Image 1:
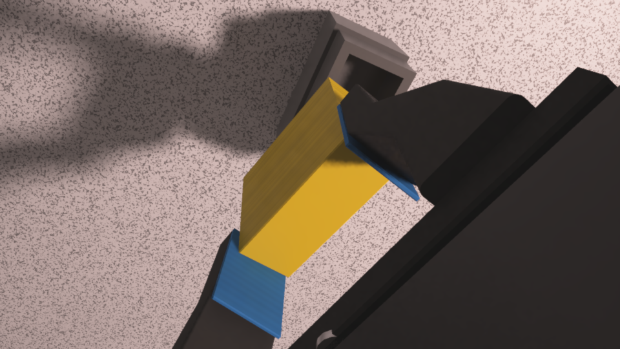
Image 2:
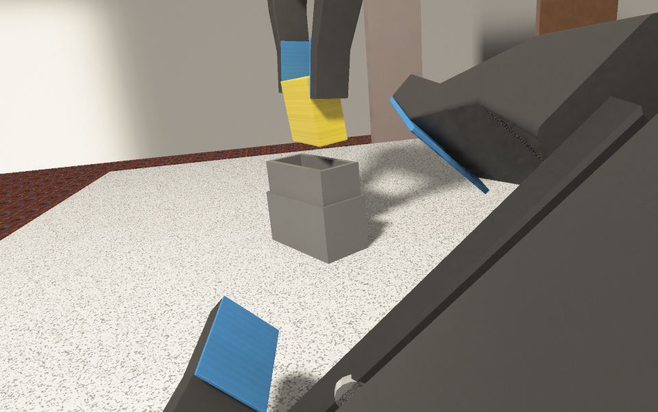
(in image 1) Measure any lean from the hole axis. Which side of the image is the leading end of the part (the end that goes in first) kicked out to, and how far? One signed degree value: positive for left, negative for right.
2°
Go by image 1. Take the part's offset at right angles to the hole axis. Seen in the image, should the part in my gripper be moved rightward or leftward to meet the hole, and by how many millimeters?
Rightward, 17 mm
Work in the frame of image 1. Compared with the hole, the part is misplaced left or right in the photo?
Left
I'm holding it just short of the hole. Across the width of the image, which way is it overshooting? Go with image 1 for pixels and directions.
To the left.
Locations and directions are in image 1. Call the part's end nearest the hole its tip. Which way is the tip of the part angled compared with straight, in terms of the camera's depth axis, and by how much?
Toward the camera, 5°
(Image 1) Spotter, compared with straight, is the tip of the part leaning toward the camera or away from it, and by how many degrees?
Toward the camera, 5°
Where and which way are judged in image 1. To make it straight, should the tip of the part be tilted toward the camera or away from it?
The tip should be tilted 5° away from the camera.
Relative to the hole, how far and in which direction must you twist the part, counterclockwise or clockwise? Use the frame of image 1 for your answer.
Twist it 15° counterclockwise.
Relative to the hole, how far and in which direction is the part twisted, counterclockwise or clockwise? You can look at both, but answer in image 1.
It's twisted 15° clockwise.
